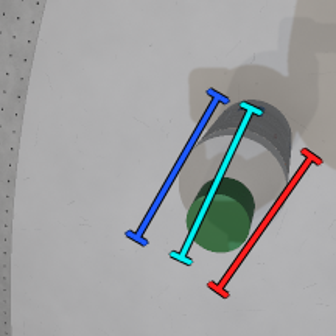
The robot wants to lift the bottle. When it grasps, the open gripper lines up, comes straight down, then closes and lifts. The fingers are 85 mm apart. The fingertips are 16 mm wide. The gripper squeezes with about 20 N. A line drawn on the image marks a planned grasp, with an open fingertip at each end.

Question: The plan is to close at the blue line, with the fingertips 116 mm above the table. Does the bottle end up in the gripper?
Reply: No.
